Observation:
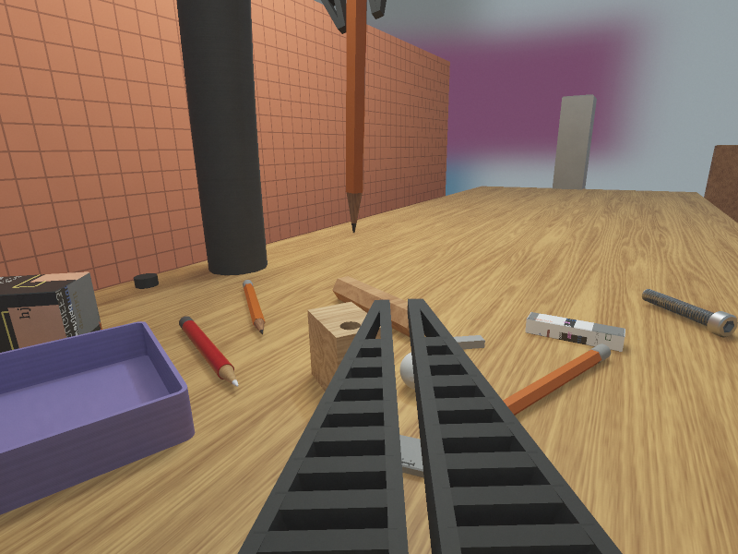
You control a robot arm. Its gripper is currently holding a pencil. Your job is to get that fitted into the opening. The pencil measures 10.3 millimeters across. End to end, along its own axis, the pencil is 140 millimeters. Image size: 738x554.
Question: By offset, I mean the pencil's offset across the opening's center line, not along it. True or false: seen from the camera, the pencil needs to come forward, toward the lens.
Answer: True

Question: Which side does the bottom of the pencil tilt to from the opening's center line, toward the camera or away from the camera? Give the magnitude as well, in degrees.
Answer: 8° away

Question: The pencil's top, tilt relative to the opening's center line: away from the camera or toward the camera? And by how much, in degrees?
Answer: 8° toward

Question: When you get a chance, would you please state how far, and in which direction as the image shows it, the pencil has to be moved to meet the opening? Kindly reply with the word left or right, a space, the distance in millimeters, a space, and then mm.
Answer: left 3.7 mm
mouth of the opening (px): [350, 325]
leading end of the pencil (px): [353, 232]
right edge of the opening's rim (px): [360, 325]
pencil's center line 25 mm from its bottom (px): [354, 188]
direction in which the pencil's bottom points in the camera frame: [-0.03, 0.91, 0.41]
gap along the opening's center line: 52.7 mm
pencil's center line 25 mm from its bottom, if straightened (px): [352, 187]
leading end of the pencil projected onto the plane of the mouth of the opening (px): [356, 320]
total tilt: 8°
